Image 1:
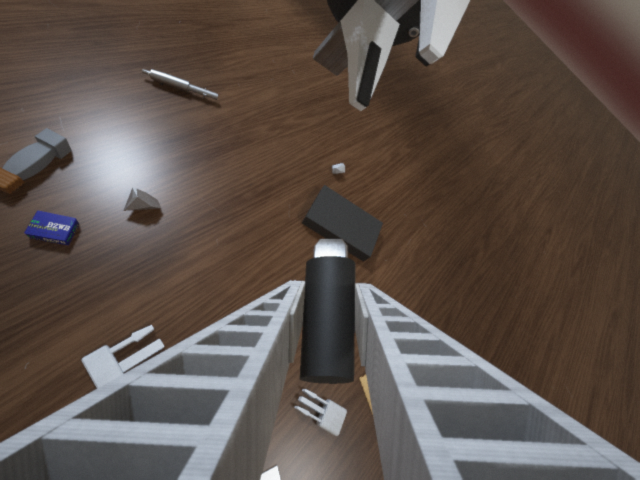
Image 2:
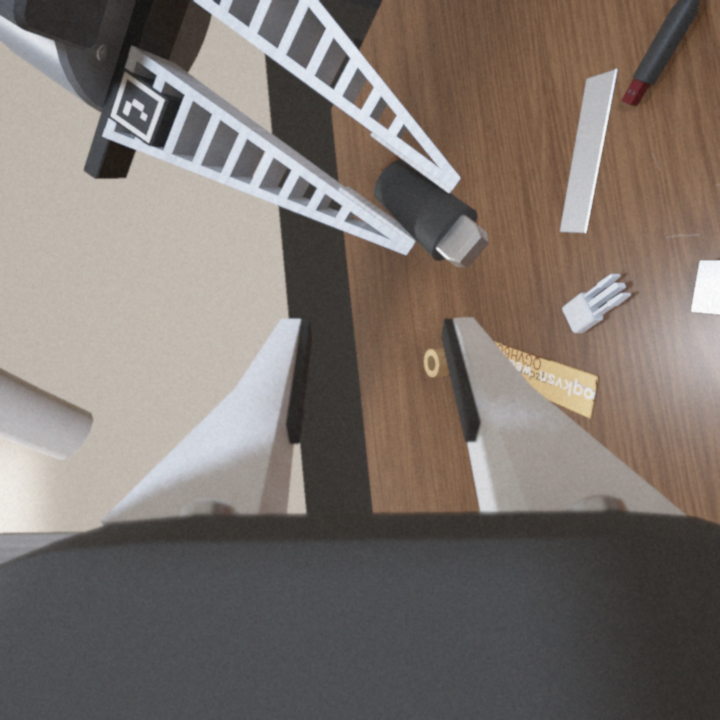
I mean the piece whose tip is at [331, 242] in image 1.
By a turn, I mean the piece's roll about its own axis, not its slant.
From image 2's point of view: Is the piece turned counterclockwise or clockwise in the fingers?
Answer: Clockwise
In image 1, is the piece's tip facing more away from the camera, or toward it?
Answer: Away
